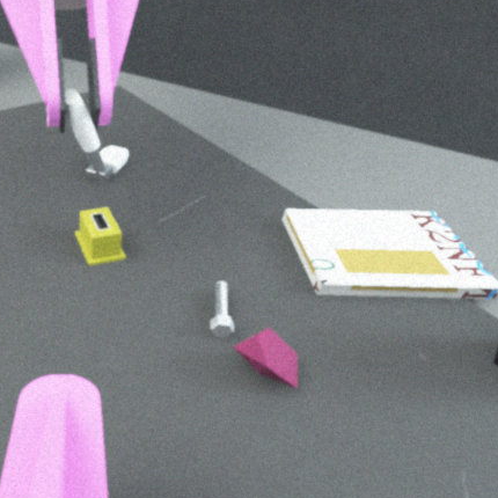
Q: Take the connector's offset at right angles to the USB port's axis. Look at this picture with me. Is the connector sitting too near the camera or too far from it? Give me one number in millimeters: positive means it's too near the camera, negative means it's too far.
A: -4.8 mm
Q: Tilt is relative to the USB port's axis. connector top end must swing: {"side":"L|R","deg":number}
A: {"side":"R","deg":20}
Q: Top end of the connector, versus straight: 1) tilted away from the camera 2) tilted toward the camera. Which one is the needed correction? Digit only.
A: 1
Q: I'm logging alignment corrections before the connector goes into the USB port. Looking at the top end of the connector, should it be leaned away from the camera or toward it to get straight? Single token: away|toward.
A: away
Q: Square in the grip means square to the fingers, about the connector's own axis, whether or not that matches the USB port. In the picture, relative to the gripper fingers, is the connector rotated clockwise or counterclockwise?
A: It's rotated counterclockwise.
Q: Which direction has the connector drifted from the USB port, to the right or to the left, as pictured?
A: It has drifted to the left.
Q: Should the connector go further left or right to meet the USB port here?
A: right
